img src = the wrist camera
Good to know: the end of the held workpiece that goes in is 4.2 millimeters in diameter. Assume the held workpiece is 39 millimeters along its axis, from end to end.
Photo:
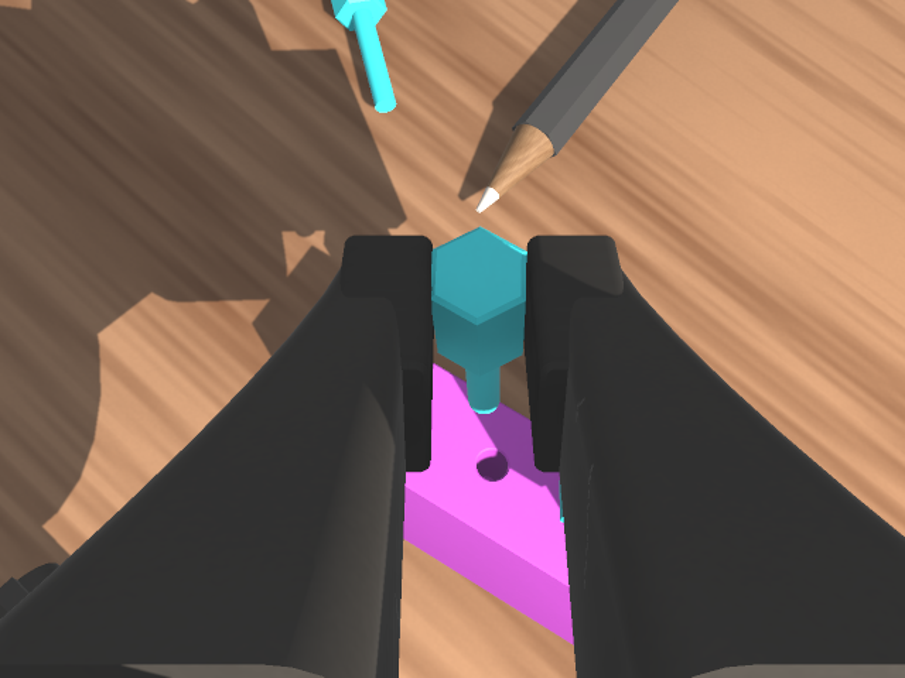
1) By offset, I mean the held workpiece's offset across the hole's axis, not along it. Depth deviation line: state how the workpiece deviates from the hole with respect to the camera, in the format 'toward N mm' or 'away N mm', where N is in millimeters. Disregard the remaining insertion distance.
away 4.4 mm
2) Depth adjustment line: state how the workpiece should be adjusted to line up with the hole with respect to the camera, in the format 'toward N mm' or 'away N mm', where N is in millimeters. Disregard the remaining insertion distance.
toward 4.4 mm
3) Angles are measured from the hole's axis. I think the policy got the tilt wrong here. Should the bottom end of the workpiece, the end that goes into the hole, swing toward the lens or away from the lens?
toward
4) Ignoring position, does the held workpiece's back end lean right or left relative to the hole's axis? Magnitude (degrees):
5° left
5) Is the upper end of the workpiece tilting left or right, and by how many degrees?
Left, 5 degrees
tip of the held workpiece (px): (483, 398)
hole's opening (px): (492, 464)
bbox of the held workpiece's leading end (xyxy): [468, 383, 499, 413]
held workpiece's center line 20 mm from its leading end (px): (481, 342)
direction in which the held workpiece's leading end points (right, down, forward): [0.04, 0.37, 0.93]
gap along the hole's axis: 13.1 mm
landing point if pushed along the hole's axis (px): (476, 429)
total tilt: 6°
